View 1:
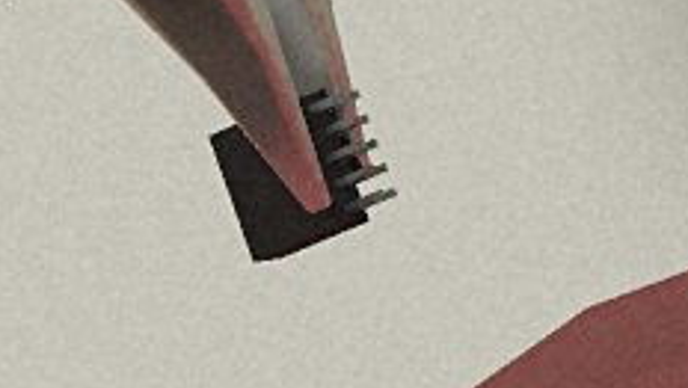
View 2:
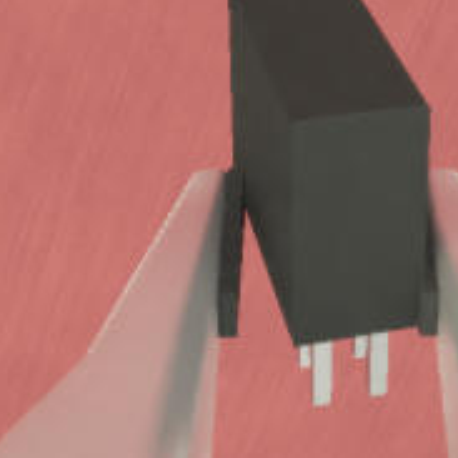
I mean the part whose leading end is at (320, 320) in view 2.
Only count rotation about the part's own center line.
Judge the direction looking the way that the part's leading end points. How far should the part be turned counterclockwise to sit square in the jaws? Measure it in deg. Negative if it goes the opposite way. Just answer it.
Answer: -14

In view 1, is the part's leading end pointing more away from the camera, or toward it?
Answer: toward

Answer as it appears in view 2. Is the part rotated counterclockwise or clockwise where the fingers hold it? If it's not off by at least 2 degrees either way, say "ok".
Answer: counterclockwise

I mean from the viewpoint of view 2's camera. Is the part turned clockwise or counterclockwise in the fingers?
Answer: counterclockwise
